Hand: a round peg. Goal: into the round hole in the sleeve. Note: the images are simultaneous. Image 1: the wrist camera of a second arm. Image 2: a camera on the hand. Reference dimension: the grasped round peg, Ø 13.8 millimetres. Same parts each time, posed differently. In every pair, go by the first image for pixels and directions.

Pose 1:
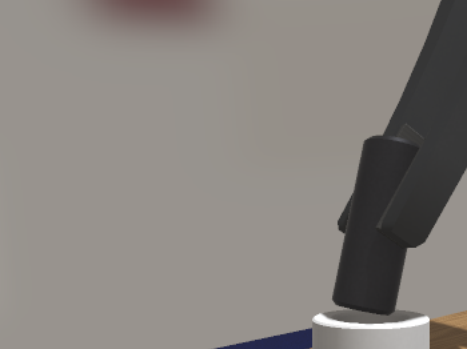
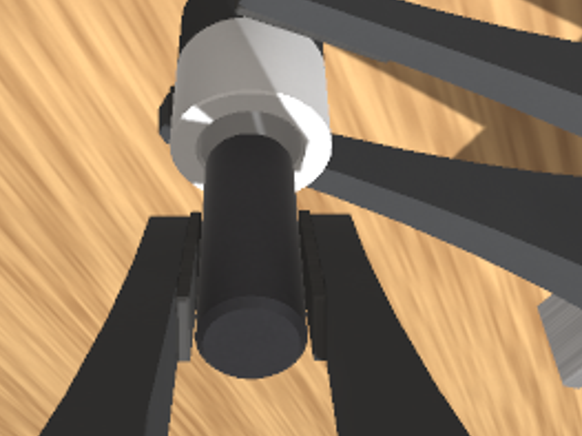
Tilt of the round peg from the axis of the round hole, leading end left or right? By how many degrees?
Left, 11°
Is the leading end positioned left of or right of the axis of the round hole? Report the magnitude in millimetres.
Left, 1.8 mm
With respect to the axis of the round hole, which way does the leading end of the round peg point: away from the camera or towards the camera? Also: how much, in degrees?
Towards, 5°
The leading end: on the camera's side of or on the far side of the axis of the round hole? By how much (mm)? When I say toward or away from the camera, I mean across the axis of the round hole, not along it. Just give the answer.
Camera's side, 0.7 mm
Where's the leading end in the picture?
(362, 309)
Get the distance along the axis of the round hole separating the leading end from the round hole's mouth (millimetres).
1.7 mm

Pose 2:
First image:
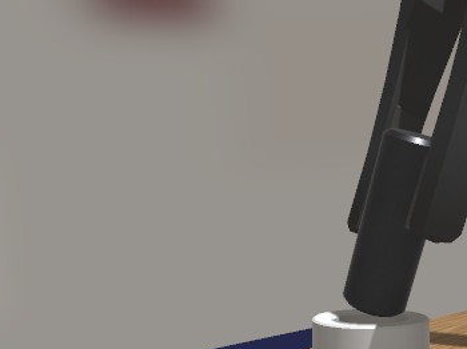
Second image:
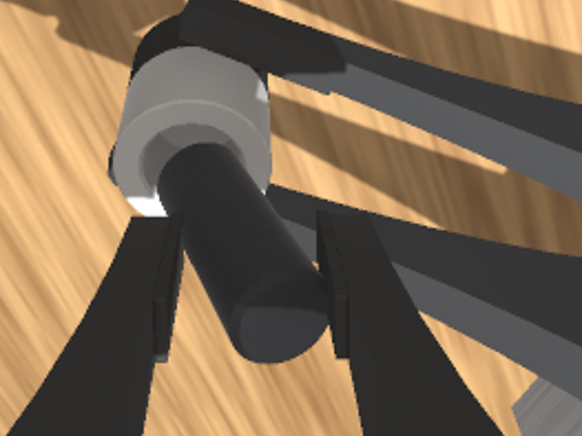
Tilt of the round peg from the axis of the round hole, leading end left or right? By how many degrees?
Left, 14°
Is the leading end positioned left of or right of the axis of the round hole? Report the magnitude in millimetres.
Right, 0.5 mm
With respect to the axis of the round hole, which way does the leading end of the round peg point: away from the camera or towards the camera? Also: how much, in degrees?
Away, 15°
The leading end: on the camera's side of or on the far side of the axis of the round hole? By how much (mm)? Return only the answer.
Camera's side, 1.0 mm
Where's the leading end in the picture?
(373, 304)
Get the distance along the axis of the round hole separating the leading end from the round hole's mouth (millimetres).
2.8 mm

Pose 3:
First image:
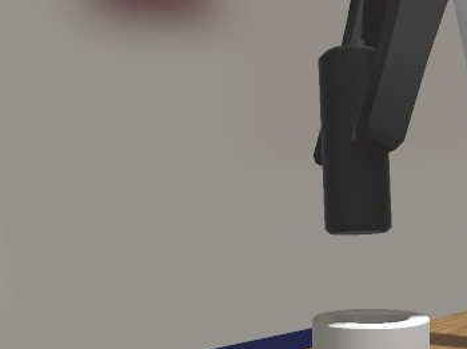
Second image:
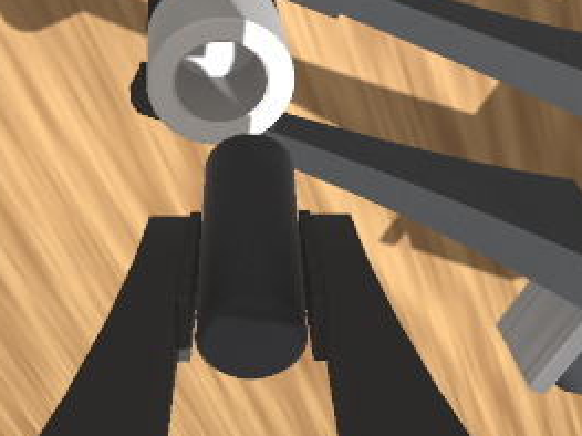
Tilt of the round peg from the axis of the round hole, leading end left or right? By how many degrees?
Right, 2°
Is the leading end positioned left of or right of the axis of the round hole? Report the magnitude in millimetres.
Left, 2.6 mm
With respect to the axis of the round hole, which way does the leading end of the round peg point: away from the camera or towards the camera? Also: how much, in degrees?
Towards, 4°
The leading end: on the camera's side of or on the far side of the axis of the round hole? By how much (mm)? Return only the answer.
Camera's side, 4.7 mm
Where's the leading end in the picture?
(358, 232)
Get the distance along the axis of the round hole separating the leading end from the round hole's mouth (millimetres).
18.2 mm

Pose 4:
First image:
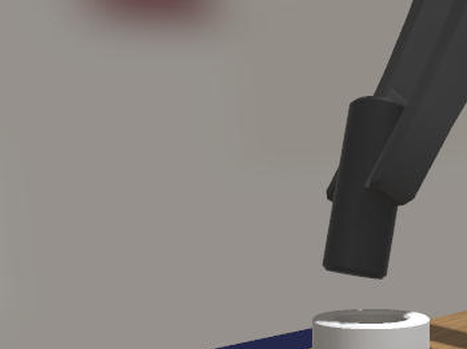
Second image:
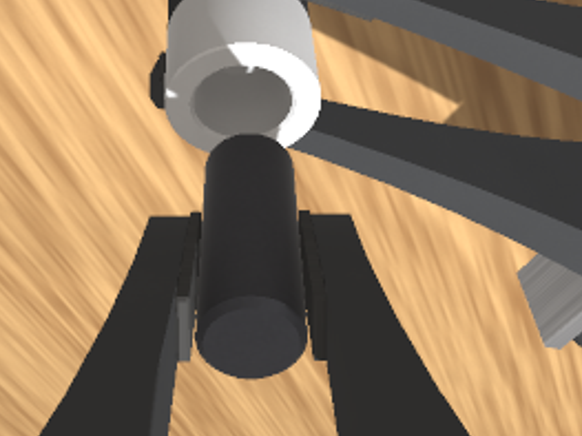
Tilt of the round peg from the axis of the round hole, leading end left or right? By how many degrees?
Left, 9°
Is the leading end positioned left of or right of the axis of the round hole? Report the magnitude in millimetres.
Left, 3.7 mm
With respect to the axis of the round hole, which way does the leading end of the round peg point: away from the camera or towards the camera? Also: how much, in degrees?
Towards, 7°
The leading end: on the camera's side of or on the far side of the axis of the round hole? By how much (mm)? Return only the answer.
Camera's side, 2.4 mm
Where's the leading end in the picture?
(353, 274)
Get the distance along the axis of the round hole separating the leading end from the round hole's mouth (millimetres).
9.3 mm

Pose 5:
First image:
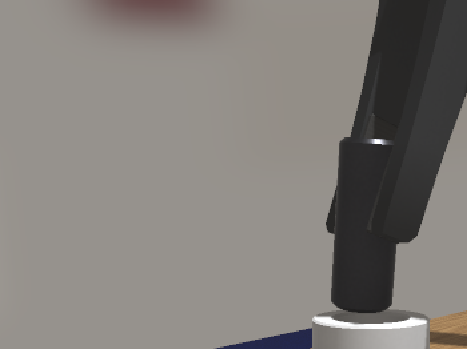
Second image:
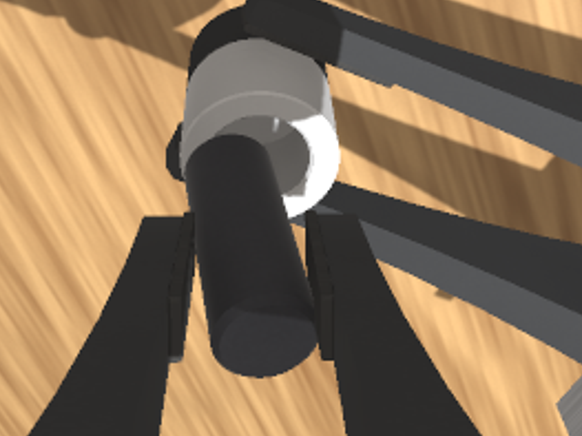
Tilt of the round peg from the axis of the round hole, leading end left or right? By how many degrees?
Left, 4°
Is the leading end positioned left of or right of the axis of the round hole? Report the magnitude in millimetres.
Left, 2.1 mm
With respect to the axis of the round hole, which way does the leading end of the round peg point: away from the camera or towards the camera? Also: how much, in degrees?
Away, 8°
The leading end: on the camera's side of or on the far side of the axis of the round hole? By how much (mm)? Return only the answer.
Far side, 4.6 mm
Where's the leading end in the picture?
(361, 305)
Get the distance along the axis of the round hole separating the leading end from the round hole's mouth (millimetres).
1.8 mm
